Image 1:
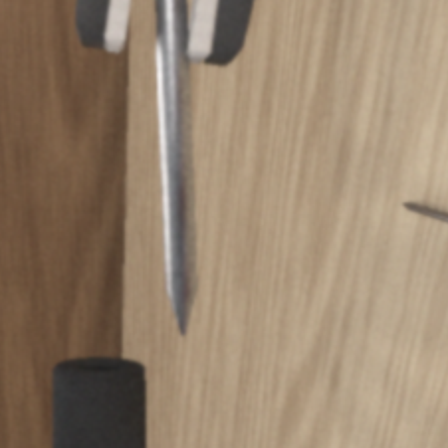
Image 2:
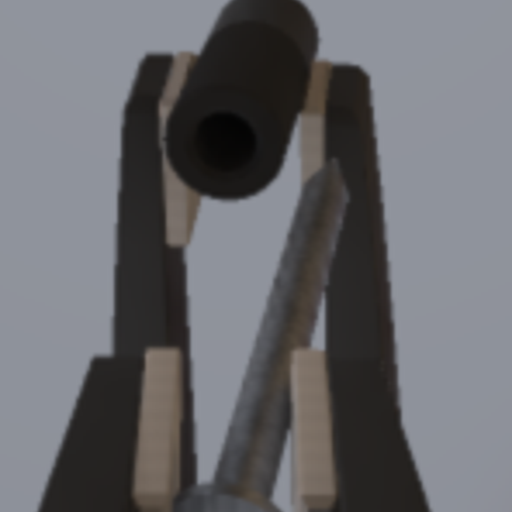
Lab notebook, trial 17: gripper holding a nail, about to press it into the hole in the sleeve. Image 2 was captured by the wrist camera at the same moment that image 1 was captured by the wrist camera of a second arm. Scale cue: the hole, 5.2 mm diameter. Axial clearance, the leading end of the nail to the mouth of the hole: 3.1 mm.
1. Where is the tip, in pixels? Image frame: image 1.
(183, 335)
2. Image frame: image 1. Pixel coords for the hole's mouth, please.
(99, 364)
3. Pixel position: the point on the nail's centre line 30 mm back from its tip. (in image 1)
(173, 58)
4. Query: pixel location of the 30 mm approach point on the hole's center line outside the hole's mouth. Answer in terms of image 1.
(99, 87)
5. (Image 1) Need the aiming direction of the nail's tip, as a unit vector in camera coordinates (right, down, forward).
[0.04, 1.00, 0.04]
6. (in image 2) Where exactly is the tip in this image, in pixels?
(333, 161)
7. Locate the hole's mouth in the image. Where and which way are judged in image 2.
(224, 144)
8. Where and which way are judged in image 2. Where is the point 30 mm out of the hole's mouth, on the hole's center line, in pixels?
(151, 325)
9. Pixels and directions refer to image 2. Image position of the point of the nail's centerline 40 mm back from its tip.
(238, 501)
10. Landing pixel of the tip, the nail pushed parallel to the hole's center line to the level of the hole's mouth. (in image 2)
(337, 146)
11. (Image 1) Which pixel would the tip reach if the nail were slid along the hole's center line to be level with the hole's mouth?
(183, 363)
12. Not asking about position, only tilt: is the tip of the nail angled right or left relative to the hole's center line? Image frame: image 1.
Right
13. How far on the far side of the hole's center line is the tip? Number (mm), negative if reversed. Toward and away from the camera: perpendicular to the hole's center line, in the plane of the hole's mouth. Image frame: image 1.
0.9
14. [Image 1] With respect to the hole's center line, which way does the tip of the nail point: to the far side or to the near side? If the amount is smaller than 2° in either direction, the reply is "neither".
Far side
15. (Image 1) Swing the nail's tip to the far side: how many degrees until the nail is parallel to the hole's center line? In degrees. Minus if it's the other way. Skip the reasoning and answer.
-6
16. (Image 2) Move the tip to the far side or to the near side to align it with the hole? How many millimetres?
Far side, 2.9 mm
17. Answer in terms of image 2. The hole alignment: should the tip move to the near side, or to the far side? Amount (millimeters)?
Far side, 2.9 mm
